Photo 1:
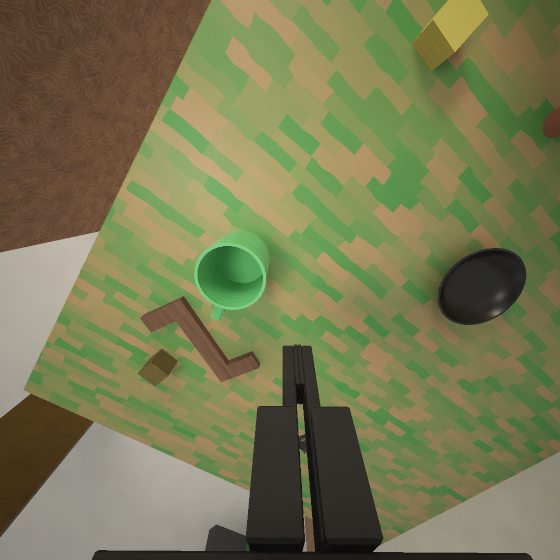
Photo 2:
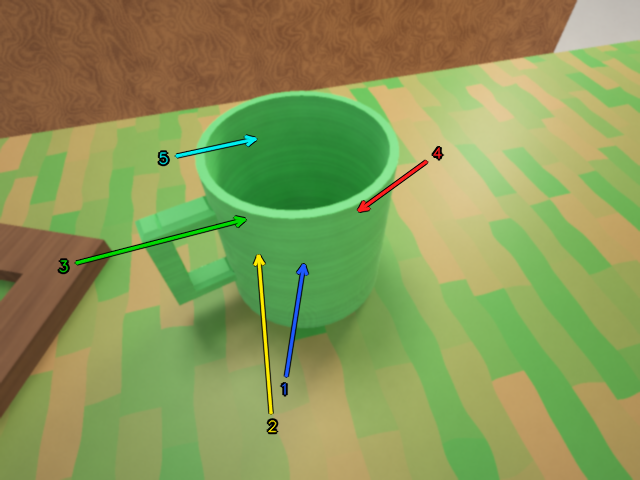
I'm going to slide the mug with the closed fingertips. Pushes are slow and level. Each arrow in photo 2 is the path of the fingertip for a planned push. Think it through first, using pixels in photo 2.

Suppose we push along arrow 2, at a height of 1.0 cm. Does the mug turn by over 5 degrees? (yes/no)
Center of mass: (292, 226)
Path: (271, 412) to (258, 256)
Looking along the push, its line passes 1.9 cm left of the center of mass.
Pushing on the left turns it clockwise.
Answer: yes
